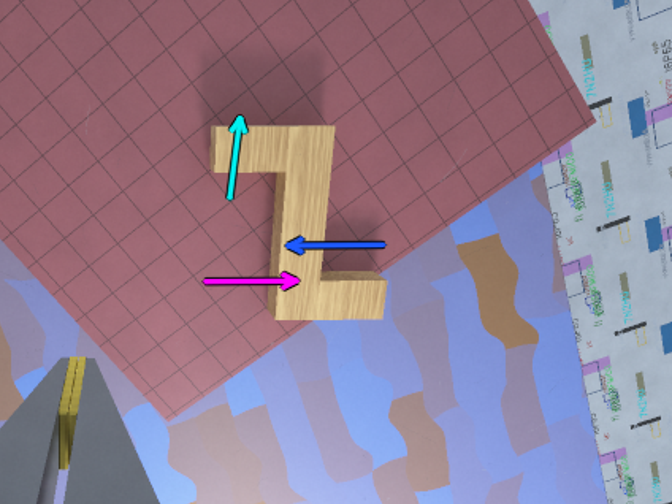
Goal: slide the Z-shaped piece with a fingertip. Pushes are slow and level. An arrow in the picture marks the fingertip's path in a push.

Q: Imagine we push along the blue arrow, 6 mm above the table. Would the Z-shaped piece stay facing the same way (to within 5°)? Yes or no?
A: No
